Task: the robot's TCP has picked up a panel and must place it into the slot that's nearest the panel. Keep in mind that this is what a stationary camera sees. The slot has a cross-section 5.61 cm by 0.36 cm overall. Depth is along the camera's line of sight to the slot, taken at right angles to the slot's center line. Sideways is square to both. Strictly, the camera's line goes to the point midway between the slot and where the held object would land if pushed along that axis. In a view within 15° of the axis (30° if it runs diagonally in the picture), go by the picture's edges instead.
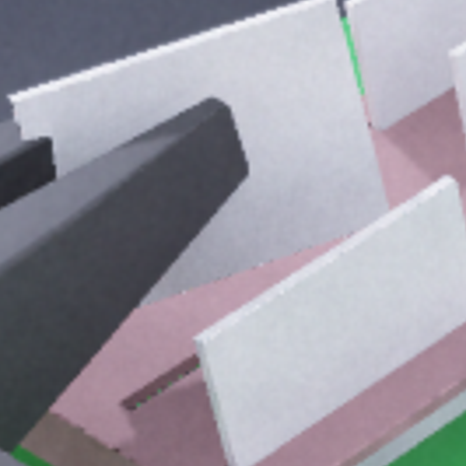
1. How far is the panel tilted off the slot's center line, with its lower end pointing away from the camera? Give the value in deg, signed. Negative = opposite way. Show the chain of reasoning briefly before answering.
Lower end at (239, 269)
30 mm back along its center line: (197, 126)
If it were straight, that would be at (202, 128)
The difference has a component of 3.0 px away from the camera
At about 3.28 px/mm, that's 3.0 / 3.28 = 0.9 mm
Its back end leans asin(0.9 / 30) = 2° that way, so its lower end points towards the camera
Final answer: -2

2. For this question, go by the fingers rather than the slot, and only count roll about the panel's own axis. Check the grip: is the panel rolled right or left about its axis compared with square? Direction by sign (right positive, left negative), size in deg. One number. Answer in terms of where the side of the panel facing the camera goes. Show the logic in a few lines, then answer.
Across its lower end, its midline runs from (84, 323) to (389, 217)
Square in the fingers, that would run from (112, 350) to (360, 192)
So it's rolled about 22° left
Final answer: -22

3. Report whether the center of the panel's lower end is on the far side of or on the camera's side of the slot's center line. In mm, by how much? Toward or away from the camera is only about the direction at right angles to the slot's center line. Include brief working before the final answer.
Lower end at (239, 269), slot at (252, 324)
Gap along the axis ≈ 11.7 mm
Pushed straight in, it lands at (253, 322)
Its miss has a component of 2.3 px away from the camera
Scale that way ≈ 3.38 px/mm
Offset = 2.3 / 3.38 = 0.7 mm
Final answer: far side, 0.7 mm

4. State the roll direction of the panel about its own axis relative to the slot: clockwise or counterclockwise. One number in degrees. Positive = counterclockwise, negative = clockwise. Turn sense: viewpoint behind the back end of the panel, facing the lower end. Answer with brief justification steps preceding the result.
Across its lower end, its midline runs from (84, 323) to (389, 217)
Matched to the slot, that would run from (112, 350) to (360, 192)
So it's rolled about 22° clockwise
Final answer: -22

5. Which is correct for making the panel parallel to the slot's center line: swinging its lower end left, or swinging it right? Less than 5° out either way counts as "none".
none

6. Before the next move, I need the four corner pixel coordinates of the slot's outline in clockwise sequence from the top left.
(117, 403), (367, 242), (380, 249), (130, 411)

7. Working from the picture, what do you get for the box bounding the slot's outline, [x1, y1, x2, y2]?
[117, 242, 380, 411]

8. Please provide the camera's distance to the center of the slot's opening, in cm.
66.7 cm

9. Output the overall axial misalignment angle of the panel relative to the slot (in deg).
2°
